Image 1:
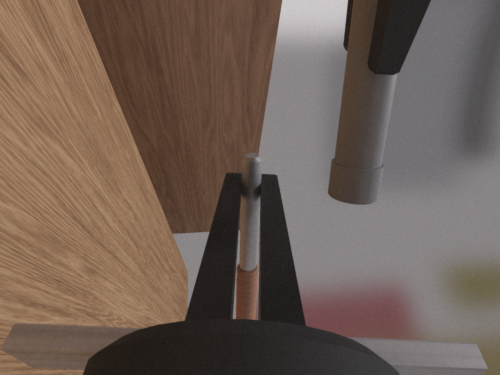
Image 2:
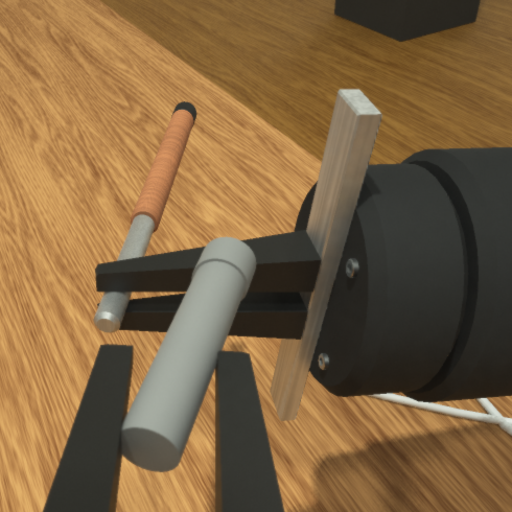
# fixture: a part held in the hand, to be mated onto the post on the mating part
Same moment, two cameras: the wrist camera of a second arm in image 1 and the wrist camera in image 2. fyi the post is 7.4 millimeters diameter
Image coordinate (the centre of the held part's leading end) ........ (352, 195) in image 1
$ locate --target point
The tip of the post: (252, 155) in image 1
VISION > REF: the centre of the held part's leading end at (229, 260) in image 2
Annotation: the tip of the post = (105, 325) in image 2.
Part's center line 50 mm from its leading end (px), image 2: (161, 418)
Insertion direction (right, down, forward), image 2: [0.16, -0.70, 0.69]
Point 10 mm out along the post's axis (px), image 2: (96, 350)

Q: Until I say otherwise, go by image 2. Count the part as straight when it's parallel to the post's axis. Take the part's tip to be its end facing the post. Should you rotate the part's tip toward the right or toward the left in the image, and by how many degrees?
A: Toward the left, 8°

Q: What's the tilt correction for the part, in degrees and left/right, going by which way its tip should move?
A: 8° left
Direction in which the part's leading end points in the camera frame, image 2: [0.30, -0.68, 0.67]
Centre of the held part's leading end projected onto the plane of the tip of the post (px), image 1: (350, 201)
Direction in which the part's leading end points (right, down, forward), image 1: [-0.02, 0.94, 0.33]
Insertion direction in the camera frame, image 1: [-0.04, 0.89, 0.46]
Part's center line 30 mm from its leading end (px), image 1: (370, 75)
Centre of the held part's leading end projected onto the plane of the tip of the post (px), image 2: (230, 256)

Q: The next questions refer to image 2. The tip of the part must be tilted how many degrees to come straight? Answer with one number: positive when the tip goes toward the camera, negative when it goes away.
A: -2°

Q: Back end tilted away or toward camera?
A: away

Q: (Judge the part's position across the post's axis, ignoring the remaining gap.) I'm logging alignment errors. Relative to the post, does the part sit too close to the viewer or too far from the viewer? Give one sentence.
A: It sits too close to the viewer.

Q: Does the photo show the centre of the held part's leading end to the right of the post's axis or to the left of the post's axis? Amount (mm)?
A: Right, 25.0 mm

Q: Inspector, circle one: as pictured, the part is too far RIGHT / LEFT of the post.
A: Right

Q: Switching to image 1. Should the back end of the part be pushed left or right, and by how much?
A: Right, 2°

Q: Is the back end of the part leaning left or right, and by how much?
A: Left, 2°
